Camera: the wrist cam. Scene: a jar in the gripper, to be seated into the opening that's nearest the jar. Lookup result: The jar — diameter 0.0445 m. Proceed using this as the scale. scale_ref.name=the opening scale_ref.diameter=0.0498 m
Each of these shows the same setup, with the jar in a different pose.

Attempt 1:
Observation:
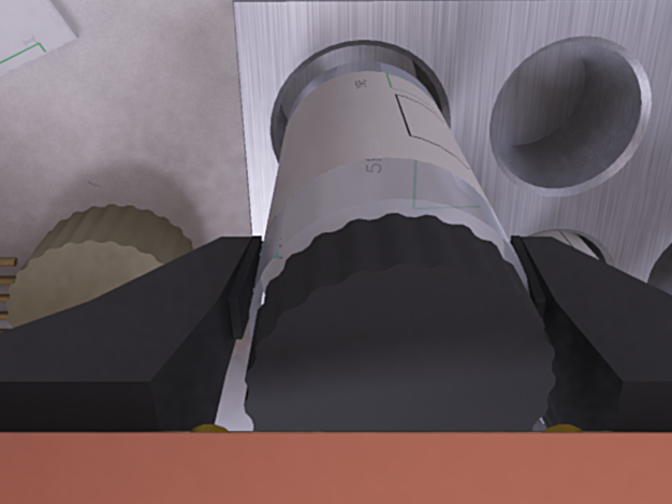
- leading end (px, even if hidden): (364, 134)
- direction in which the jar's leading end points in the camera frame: [-0.09, -0.37, 0.92]
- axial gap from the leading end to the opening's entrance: 4 mm

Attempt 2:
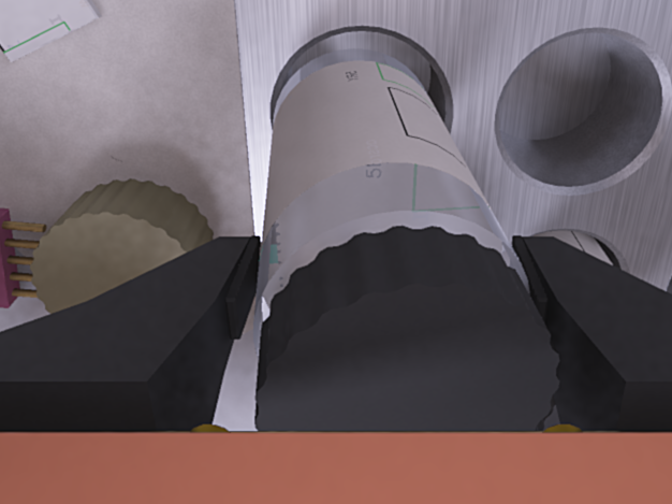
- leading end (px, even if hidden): (353, 121)
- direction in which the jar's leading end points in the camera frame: [-0.14, -0.43, 0.89]
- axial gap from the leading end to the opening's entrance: 4 mm

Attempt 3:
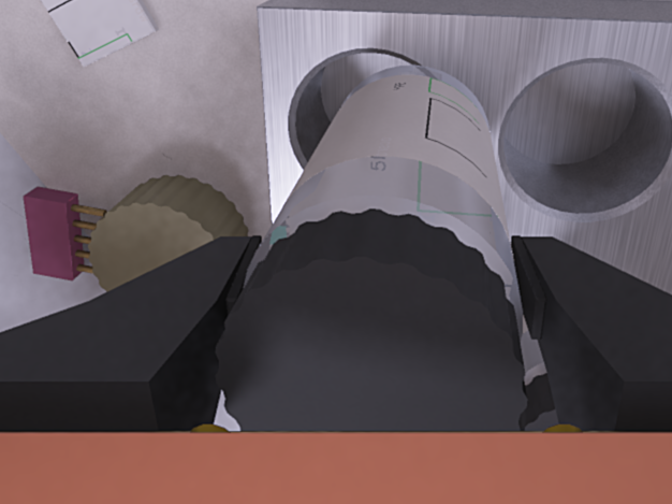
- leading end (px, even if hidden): (411, 138)
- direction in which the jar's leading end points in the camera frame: [0.11, -0.35, 0.93]
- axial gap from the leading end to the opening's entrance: 11 mm

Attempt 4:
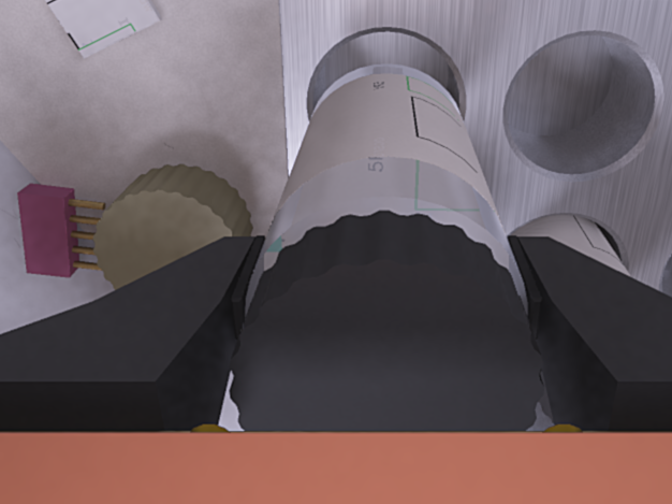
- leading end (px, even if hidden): (386, 136)
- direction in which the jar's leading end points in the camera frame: [0.00, -0.36, 0.93]
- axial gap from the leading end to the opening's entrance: 27 mm

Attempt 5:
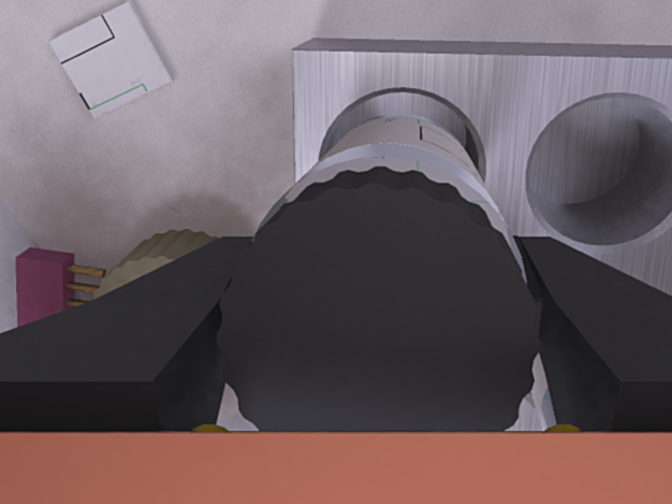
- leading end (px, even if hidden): (399, 187)
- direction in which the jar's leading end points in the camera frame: [0.06, -0.12, 0.99]
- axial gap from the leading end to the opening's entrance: 13 mm

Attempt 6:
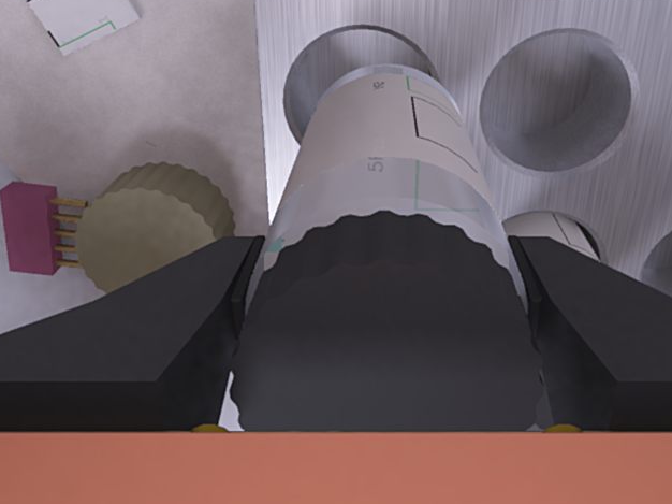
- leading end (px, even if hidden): (386, 136)
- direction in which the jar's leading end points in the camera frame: [0.00, -0.36, 0.93]
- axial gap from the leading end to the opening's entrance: 28 mm

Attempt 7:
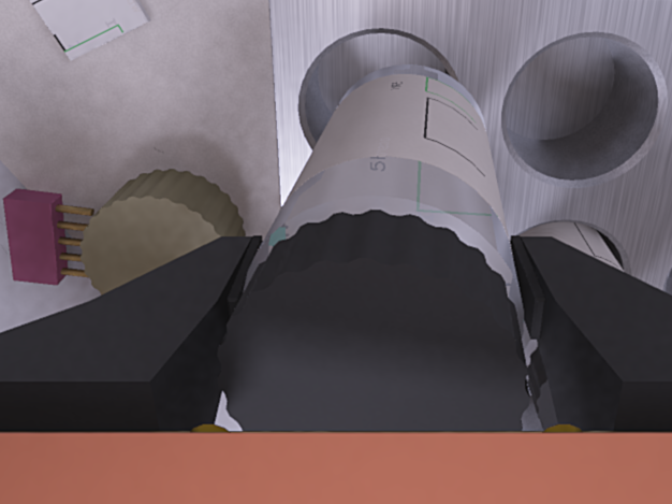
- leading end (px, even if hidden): (408, 137)
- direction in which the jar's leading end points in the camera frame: [0.09, -0.36, 0.93]
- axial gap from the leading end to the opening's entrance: 21 mm

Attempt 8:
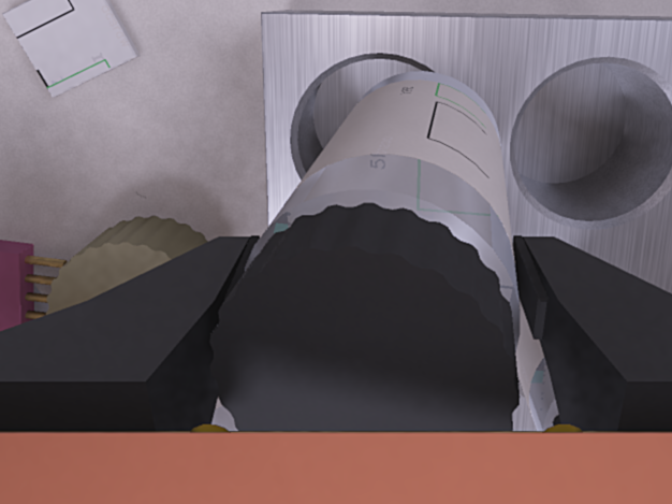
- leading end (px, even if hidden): (421, 144)
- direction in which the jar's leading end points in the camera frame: [0.15, -0.32, 0.93]

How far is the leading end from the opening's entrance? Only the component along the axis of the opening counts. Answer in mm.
Can't tell exactly from nearly end-on: roughly 2 to 20 mm. A look from the side would help.
